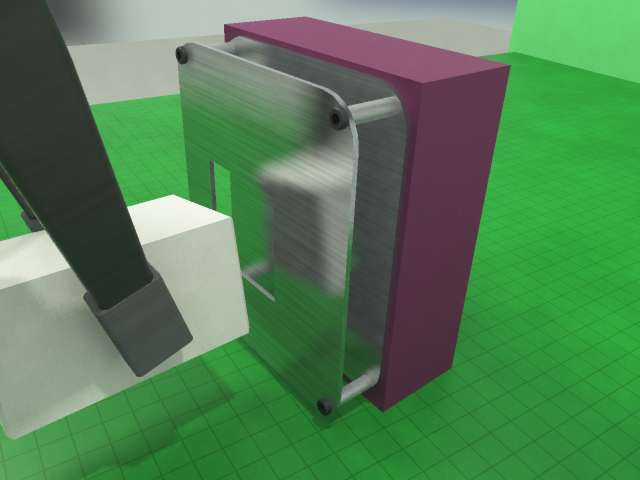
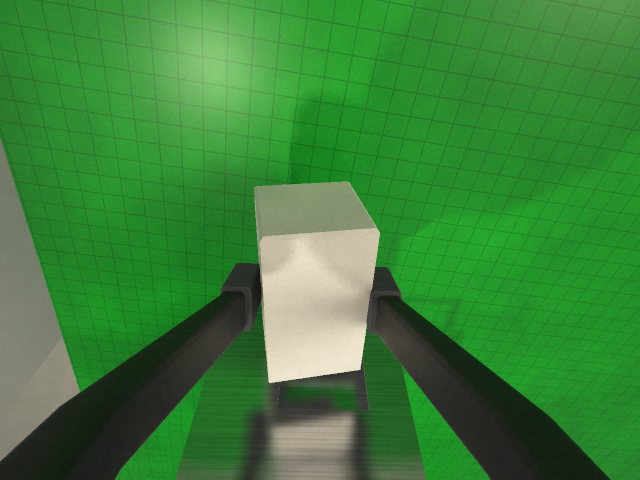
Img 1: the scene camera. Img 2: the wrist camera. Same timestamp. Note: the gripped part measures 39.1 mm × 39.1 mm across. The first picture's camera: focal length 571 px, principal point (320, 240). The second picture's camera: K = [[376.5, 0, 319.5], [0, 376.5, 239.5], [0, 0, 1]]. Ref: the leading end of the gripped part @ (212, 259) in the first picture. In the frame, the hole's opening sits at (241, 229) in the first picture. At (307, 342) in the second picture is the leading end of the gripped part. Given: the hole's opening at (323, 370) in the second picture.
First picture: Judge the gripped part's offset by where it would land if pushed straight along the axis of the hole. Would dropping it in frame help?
No
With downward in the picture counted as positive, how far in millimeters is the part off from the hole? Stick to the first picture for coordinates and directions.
+6.7 mm
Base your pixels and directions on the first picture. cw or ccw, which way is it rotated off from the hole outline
ccw
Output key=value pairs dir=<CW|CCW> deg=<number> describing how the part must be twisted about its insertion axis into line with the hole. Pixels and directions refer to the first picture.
dir=CW deg=11
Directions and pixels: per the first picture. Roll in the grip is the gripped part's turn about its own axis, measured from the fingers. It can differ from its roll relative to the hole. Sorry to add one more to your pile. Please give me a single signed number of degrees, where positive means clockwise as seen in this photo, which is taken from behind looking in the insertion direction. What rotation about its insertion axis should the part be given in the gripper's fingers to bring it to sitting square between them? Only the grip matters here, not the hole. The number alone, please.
11
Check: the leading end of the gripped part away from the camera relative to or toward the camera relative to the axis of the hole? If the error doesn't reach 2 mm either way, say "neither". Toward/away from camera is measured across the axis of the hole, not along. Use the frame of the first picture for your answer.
Toward
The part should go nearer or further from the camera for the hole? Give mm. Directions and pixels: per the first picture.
Further, 4.9 mm.
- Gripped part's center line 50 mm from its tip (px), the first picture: (57, 314)
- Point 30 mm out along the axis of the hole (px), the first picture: (163, 255)
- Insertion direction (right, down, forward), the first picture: [0.77, -0.29, 0.56]
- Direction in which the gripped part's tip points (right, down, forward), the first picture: [0.77, -0.29, 0.56]
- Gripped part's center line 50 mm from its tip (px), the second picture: (309, 255)
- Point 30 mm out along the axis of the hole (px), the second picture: (325, 326)
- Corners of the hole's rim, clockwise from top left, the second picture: (284, 337), (361, 339), (369, 410), (277, 408)
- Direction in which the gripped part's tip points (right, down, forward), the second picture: [-0.03, 0.84, 0.55]
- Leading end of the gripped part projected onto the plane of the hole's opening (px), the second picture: (307, 365)
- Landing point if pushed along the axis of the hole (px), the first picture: (253, 245)
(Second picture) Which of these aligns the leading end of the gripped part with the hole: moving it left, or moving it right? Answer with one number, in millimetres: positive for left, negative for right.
-7.9
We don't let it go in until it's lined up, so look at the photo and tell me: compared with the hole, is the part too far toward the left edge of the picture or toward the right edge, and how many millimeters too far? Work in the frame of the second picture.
Toward the left edge, 7.9 mm
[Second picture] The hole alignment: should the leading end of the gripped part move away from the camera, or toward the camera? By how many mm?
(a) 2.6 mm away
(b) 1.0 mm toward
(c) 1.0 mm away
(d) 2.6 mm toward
d
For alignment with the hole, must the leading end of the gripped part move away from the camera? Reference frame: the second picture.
No
